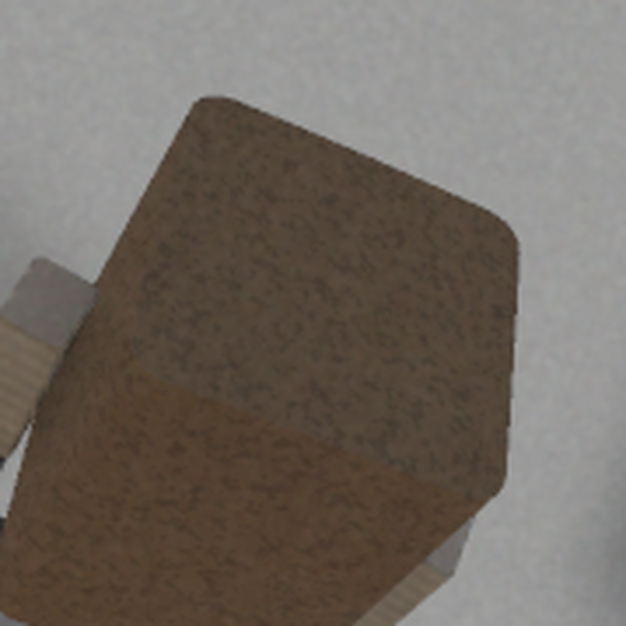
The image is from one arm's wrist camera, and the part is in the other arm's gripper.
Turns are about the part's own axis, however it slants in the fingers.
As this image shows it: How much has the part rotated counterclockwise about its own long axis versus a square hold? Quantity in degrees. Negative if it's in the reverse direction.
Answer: 12.2

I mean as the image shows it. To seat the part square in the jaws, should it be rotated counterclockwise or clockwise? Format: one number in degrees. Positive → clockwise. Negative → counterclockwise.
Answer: 12.2

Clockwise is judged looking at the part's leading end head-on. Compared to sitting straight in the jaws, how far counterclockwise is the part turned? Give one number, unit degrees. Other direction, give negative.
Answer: 12.2

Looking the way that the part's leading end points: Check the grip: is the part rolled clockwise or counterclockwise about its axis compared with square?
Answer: Clockwise
